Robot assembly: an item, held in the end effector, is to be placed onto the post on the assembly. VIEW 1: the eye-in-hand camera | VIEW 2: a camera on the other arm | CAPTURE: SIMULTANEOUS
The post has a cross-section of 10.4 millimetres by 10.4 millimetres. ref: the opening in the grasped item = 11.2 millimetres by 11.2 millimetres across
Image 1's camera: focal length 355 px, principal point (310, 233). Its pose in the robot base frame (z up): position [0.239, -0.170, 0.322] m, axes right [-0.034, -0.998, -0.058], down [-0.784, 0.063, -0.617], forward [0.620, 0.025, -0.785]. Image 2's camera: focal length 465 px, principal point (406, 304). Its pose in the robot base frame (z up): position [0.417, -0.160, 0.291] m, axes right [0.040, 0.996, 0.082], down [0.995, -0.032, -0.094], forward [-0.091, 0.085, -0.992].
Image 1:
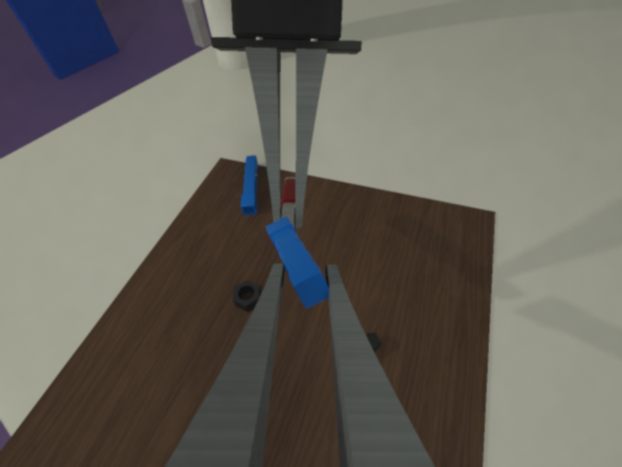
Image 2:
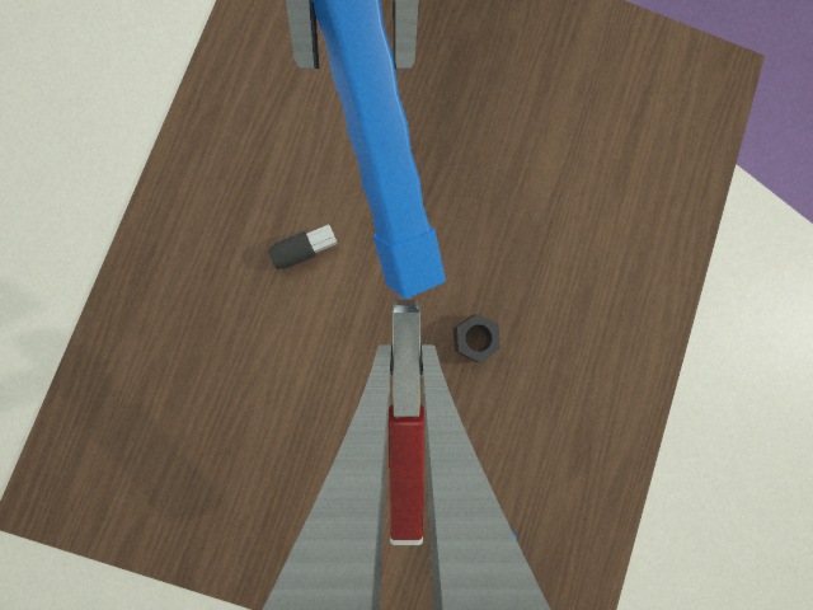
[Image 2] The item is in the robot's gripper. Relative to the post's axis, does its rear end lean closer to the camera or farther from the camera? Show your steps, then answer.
If it were straight, the item would be seen about 72° from end-on
It's seen about 64° from end-on
Its rear end leans 72 - 64 = 8° closer to the camera, so its leading end points farther from the camera
Answer: Closer

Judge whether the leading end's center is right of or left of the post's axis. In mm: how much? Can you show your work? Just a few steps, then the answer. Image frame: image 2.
Leading end at (415, 283), post at (406, 302)
Gap along the axis ≈ 9.0 mm
Pushed straight on, it lands at (415, 307)
Its miss has a component of 8.8 px right
Scale that way ≈ 2.75 px/mm
Offset = 8.8 / 2.75 = 3.2 mm
Answer: 3.2 mm right

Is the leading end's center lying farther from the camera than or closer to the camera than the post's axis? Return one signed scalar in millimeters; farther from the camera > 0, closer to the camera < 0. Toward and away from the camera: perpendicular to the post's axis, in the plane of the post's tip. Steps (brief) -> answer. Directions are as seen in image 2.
Image 2: leading end at (415, 283), post at (406, 302)
Image 1: leading end at (281, 231), post at (286, 231)
Let g be the gap along the axis, d the offset away from image 2's camera, and s the offset to the right in image 2
s ≈ 3.2 mm
In image 2 it looks 6.8 mm out along the axis: 0.94 g + 0.35 d = 6.8
In image 1 it looks 0.1 mm out along the axis: 0.44 g + 0.89 d + 0.1 s = 0.1
Solving: g = 9.0 mm, d = -4.7 mm
Answer: -4.7

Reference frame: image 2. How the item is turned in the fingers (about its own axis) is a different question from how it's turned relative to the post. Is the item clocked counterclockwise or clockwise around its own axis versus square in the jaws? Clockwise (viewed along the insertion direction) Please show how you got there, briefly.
Across its leading end, its midline runs from (394, 292) to (435, 274)
Square in the fingers, that would run from (392, 287) to (438, 278)
So it's rolled about 25° counterclockwise
Answer: Counterclockwise

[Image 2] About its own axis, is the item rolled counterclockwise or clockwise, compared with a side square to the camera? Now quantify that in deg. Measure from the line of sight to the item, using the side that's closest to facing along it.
20° counterclockwise

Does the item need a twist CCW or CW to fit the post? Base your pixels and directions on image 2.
It needs a 24° twist CW.
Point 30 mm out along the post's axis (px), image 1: (283, 251)
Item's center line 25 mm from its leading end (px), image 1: (287, 242)
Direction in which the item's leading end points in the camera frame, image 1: [-0.23, -0.29, 0.93]
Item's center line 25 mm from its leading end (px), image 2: (398, 216)
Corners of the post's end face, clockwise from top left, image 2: (394, 298), (418, 298), (418, 306), (394, 306)
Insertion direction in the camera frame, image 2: [0.00, 0.94, 0.35]
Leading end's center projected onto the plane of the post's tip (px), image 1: (281, 225)
